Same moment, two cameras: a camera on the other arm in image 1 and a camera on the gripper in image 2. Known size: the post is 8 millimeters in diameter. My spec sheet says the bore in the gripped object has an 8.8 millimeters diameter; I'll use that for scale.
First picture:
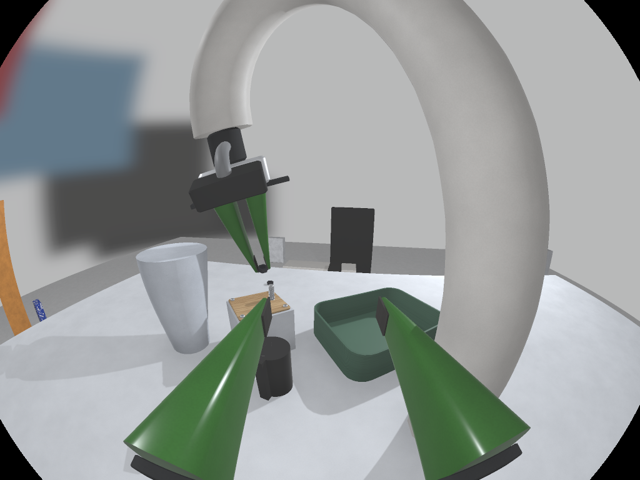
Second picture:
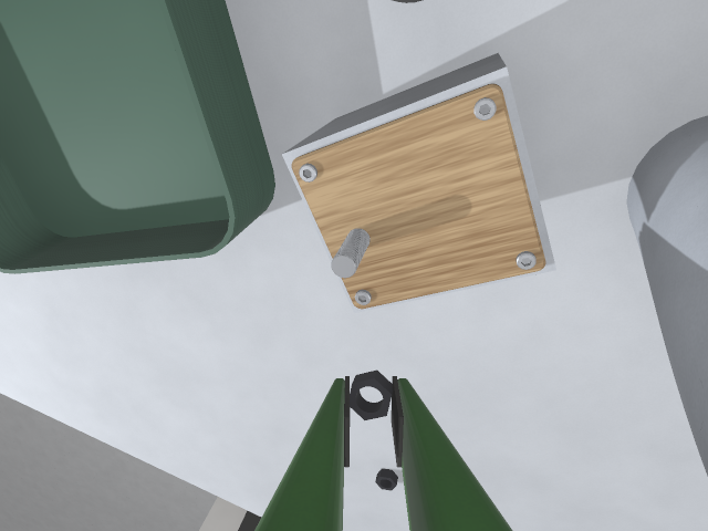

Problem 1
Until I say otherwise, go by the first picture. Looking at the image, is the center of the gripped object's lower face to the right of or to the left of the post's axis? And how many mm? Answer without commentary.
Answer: Left, 9.5 mm

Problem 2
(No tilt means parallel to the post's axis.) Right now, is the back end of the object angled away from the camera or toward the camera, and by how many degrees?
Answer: Toward the camera, 18 degrees

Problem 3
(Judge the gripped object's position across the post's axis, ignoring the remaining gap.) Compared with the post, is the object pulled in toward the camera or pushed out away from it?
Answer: Pushed out

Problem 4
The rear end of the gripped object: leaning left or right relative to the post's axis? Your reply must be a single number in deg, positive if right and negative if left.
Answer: -3
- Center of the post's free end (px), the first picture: (270, 285)
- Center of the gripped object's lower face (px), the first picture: (263, 270)
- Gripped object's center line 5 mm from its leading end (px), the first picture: (262, 267)
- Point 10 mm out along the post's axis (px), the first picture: (270, 278)
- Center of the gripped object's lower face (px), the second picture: (372, 390)
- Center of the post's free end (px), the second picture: (343, 267)
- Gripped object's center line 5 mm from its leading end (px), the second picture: (370, 397)
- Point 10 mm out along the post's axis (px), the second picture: (333, 283)
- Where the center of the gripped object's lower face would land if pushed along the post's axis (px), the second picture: (376, 377)
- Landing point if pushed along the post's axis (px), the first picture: (263, 274)
